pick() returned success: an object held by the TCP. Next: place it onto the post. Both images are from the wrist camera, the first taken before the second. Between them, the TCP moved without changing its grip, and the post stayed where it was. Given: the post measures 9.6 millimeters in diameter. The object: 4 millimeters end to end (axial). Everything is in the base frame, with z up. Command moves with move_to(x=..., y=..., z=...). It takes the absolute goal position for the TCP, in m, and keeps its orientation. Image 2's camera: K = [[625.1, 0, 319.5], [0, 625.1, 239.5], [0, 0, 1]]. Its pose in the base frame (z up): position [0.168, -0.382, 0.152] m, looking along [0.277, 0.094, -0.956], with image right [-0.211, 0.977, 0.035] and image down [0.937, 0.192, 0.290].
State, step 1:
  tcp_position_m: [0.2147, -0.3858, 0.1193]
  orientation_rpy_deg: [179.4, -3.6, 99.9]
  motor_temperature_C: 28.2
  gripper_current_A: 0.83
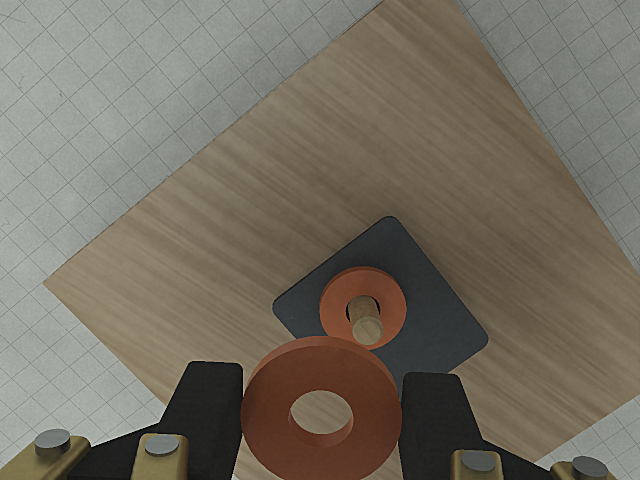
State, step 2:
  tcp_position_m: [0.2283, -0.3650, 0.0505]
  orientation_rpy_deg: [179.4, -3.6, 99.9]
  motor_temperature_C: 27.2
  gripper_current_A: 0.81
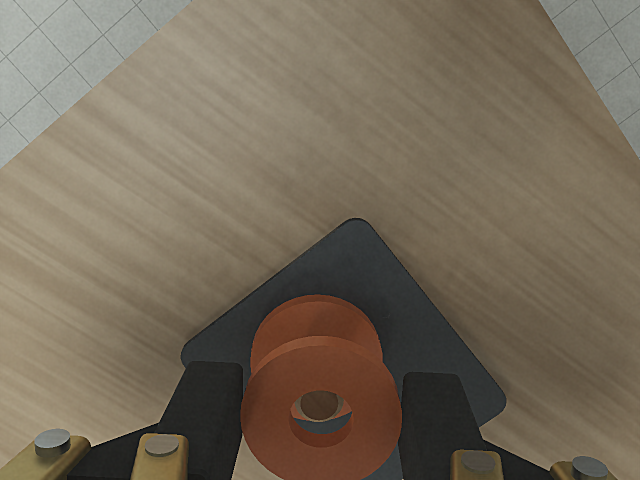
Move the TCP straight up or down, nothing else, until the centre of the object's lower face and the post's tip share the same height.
move_to(x=0.2283, y=-0.3650, z=0.0459)
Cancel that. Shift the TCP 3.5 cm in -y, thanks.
move_to(x=0.2283, y=-0.4000, z=0.0505)
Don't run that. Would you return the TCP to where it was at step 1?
move_to(x=0.2147, y=-0.3858, z=0.1193)
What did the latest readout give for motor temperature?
27.2 C
